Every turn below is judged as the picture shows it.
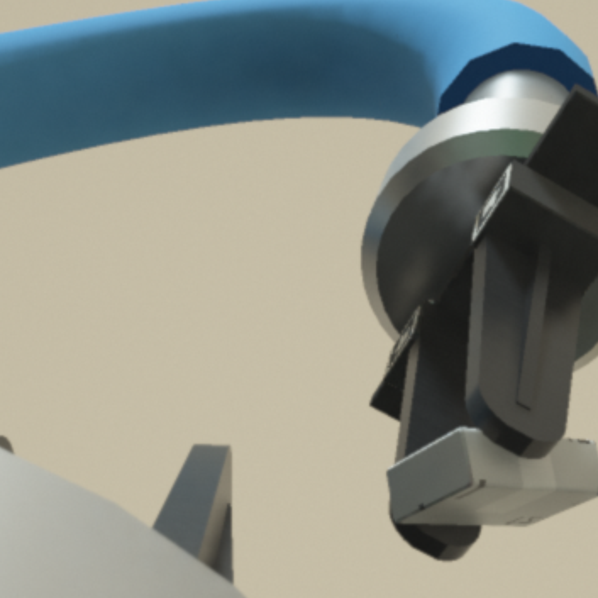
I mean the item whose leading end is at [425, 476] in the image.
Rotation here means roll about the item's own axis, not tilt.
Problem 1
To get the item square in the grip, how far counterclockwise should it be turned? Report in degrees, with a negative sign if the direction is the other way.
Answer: 23
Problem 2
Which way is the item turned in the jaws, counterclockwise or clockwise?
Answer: clockwise
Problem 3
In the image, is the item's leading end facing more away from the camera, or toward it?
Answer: toward
